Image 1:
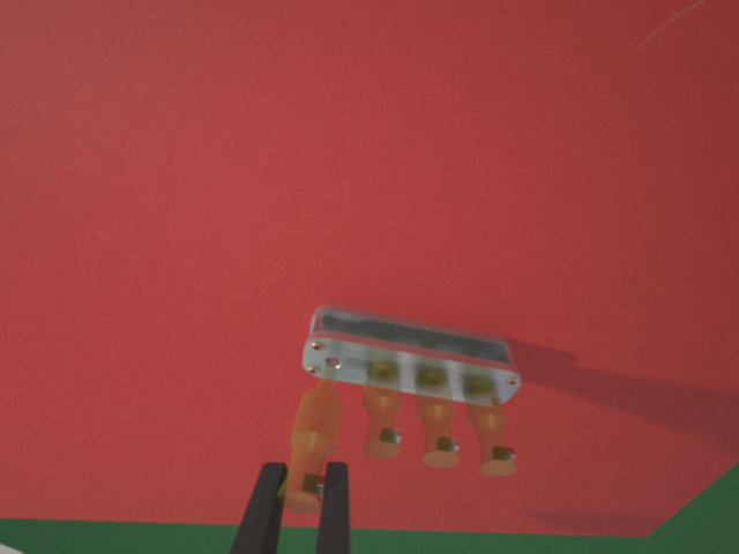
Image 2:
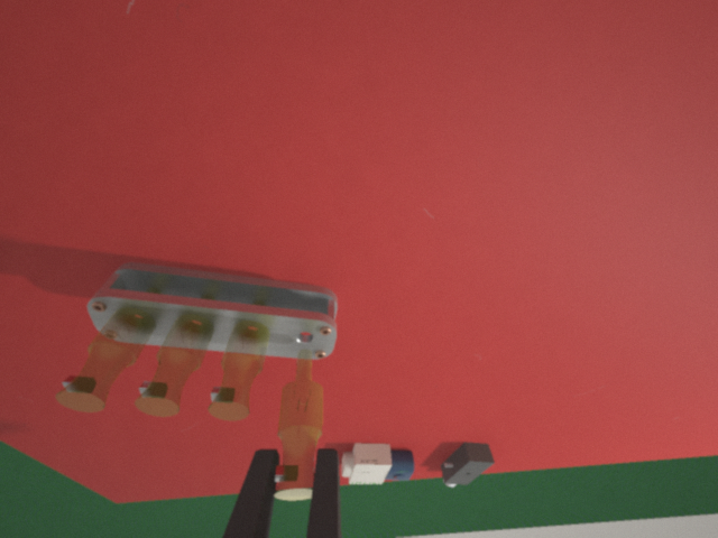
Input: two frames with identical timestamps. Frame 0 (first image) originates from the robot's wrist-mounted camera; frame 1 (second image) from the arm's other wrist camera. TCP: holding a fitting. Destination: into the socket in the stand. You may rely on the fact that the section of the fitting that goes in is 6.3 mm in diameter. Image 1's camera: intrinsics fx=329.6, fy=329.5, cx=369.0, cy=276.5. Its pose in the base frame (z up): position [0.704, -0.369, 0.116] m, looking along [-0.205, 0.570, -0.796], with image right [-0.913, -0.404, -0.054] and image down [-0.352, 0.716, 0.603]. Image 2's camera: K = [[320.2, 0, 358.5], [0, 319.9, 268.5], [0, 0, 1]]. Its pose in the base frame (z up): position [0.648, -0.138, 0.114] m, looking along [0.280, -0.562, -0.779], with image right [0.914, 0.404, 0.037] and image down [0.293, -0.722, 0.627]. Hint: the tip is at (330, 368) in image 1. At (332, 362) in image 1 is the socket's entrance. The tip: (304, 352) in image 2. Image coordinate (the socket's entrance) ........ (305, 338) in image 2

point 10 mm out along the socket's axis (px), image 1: (329, 381)
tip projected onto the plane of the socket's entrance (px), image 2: (306, 342)
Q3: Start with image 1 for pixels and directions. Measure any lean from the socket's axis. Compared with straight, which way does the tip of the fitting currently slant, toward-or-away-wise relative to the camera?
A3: Away from the camera
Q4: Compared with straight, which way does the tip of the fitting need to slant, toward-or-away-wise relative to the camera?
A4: Toward the camera
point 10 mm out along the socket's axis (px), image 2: (303, 356)
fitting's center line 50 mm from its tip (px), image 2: (297, 487)
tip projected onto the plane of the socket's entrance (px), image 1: (332, 357)
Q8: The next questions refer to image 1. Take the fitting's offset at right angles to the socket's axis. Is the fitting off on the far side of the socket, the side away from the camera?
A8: No
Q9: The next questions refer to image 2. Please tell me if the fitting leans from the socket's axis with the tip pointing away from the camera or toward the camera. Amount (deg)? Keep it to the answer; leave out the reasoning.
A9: toward, 4 deg
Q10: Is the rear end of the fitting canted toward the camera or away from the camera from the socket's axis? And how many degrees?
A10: away, 4 deg
